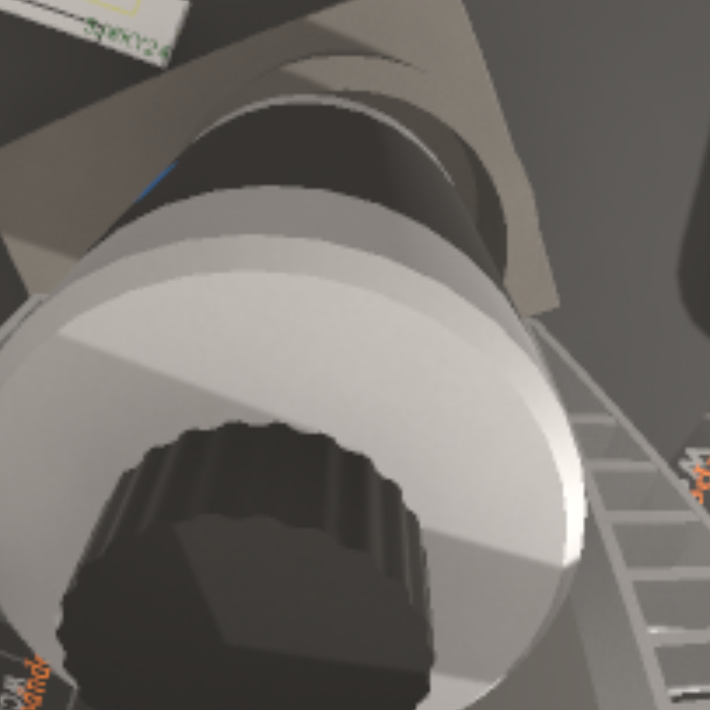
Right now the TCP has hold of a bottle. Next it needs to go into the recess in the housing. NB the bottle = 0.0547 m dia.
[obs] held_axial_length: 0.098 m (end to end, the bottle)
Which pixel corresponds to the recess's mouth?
(347, 252)

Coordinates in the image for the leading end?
(308, 249)

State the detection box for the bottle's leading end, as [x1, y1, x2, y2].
[165, 105, 453, 380]

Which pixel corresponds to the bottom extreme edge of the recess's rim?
(338, 399)

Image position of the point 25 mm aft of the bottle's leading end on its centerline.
(301, 300)

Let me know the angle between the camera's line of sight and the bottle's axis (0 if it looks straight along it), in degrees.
17

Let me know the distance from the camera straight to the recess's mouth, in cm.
15.0 cm

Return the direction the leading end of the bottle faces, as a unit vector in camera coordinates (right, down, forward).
[0.15, -0.43, 0.89]

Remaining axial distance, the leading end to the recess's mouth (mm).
Unclear from nearly end-on: roughly 0 to 7 mm. A side view would settle it.

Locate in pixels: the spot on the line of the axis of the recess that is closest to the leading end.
(347, 256)

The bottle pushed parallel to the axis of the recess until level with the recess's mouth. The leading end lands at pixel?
(309, 246)

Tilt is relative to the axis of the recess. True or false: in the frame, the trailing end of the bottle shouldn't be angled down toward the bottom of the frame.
True

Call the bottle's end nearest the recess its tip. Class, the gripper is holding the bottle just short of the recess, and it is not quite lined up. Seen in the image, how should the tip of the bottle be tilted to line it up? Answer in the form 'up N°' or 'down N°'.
down 3°

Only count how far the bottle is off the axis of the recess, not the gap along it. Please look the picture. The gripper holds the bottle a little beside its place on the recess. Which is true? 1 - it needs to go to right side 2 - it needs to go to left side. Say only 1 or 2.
1

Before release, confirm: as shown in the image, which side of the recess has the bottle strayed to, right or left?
Left
